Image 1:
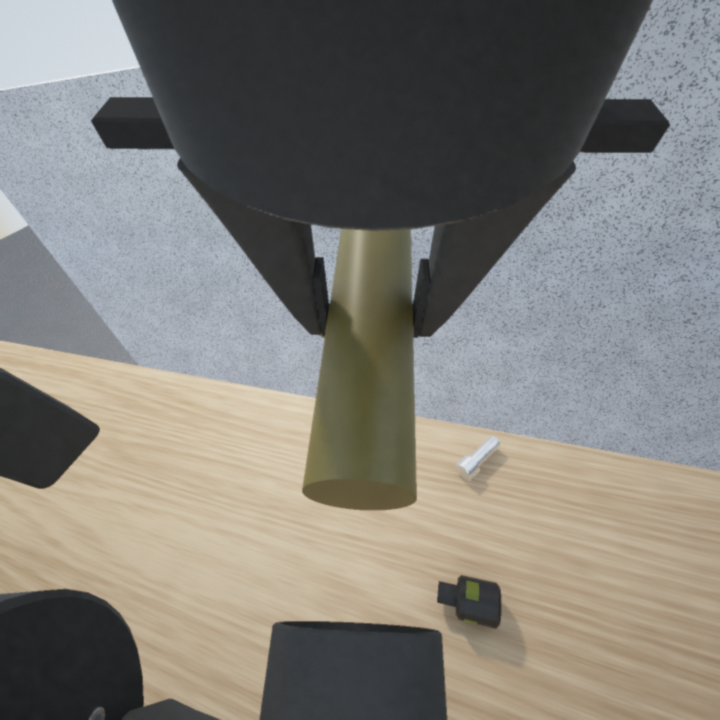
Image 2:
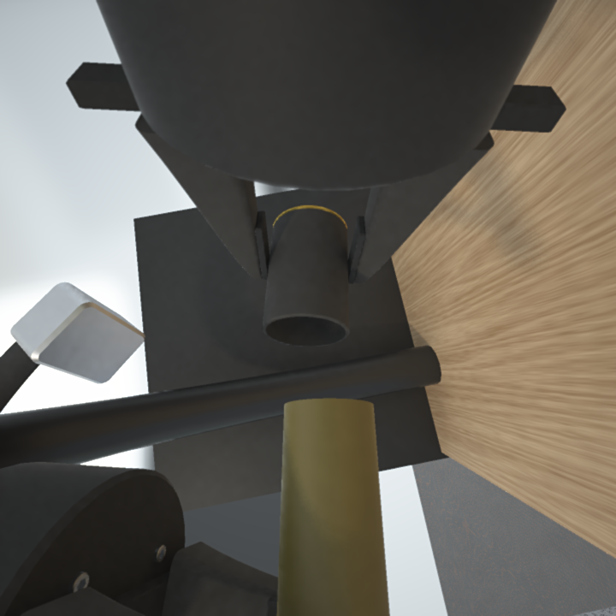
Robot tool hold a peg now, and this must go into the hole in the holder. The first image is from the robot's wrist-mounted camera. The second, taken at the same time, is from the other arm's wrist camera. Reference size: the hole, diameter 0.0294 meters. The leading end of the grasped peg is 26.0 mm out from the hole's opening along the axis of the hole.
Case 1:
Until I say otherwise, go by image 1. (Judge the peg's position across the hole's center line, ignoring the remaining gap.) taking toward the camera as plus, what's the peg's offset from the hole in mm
-8.8 mm
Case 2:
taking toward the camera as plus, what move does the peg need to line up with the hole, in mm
+8.8 mm
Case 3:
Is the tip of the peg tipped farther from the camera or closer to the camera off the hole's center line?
closer
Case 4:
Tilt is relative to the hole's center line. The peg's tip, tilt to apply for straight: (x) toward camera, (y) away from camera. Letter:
y
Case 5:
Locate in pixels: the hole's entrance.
x=356, y=626
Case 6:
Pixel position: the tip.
x=359, y=496
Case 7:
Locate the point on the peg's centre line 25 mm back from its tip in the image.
x=364, y=407
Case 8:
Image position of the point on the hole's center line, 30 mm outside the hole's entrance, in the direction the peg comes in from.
x=362, y=470
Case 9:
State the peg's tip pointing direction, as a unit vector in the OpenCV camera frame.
[-0.06, 0.82, -0.57]
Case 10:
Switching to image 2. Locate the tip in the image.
x=328, y=405
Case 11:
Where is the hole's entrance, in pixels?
x=305, y=332
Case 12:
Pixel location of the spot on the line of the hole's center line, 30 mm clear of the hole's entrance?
x=302, y=418
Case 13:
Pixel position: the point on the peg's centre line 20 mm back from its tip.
x=329, y=475
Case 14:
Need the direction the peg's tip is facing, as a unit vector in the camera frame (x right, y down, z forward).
[0.00, -0.91, 0.42]
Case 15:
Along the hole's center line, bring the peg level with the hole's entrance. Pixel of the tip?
x=329, y=331
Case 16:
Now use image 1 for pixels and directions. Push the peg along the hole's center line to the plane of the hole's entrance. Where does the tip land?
x=353, y=623
